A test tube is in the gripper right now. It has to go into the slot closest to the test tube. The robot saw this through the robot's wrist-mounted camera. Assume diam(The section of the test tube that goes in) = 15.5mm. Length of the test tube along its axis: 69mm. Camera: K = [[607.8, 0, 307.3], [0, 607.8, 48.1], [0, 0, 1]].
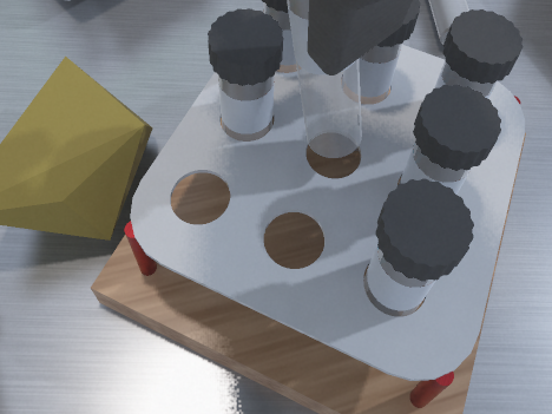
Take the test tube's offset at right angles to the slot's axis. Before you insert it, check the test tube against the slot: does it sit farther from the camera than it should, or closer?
Closer
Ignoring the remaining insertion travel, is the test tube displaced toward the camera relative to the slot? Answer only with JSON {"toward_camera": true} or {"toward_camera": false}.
{"toward_camera": true}
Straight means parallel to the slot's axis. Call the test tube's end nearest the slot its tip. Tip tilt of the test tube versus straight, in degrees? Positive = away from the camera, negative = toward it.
-4°
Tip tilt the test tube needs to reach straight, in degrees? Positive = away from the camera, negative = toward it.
+4°
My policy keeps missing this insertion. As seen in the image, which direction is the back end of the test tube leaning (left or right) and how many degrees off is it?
Left, 10 degrees
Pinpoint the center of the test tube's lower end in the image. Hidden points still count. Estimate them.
(334, 137)
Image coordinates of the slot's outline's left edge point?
(306, 147)
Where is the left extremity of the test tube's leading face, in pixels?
(310, 135)
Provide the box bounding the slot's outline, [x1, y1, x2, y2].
[305, 129, 361, 178]
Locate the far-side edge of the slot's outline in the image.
(338, 130)
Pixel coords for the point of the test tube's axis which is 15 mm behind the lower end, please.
(331, 102)
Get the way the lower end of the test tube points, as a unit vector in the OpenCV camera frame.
[0.09, 0.72, 0.69]
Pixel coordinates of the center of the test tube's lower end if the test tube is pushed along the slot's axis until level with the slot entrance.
(331, 155)
